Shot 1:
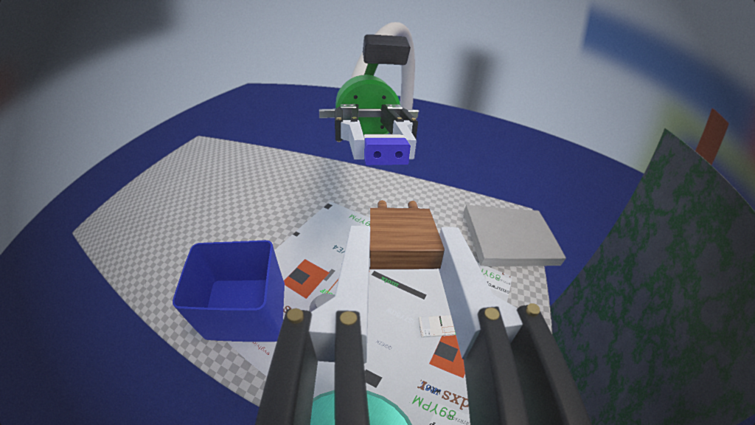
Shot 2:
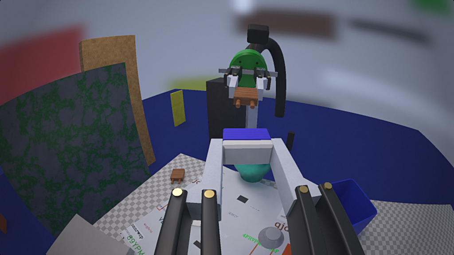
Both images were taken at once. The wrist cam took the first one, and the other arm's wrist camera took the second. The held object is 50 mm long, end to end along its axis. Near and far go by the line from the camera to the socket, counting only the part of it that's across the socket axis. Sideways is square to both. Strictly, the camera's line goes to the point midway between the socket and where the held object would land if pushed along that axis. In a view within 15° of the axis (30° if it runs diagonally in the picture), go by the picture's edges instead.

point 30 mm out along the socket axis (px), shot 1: (395, 172)
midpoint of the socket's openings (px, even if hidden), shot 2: (244, 137)
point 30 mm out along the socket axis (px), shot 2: (241, 121)
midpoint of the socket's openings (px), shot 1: (388, 154)
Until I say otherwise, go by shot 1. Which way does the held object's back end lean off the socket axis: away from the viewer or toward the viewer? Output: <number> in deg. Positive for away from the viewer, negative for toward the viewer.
-9
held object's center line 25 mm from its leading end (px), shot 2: (245, 98)
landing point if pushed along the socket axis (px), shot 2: (253, 137)
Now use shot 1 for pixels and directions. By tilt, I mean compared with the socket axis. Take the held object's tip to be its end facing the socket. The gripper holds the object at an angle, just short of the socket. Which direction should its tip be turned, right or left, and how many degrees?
Left, 4 degrees
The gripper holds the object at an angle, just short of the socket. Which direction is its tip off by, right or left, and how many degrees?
Right, 4 degrees
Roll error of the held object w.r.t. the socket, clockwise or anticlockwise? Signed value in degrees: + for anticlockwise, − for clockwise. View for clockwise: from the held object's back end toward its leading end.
+1
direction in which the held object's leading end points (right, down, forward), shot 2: [-0.13, 0.58, -0.80]
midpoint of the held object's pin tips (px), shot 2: (245, 106)
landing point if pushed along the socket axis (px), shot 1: (379, 154)
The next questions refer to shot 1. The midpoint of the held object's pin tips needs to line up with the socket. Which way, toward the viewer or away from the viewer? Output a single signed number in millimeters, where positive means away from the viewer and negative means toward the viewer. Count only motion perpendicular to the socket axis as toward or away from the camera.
+3.2
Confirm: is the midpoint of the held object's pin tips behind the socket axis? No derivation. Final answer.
no
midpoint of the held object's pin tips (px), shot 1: (397, 204)
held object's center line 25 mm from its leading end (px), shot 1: (401, 227)
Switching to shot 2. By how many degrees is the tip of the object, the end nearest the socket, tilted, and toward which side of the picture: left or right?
9° to the left
